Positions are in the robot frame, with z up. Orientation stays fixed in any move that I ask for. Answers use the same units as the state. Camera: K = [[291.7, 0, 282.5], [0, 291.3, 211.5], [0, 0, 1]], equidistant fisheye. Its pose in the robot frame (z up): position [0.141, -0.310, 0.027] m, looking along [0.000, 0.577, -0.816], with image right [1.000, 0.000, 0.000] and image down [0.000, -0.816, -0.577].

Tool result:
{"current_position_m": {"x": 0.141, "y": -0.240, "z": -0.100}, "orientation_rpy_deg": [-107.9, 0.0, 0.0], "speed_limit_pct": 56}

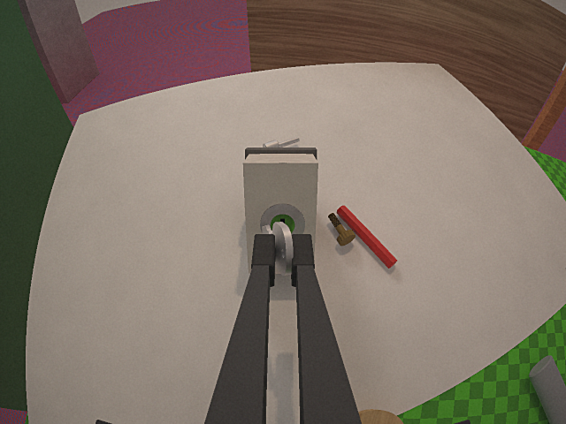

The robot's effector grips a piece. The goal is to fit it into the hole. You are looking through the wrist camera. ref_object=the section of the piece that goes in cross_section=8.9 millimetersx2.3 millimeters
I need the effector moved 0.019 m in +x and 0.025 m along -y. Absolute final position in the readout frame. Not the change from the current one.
{"x": 0.160, "y": -0.265, "z": -0.100}

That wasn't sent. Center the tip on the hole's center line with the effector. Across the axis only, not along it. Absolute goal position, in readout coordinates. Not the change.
{"x": 0.152, "y": -0.239, "z": -0.099}
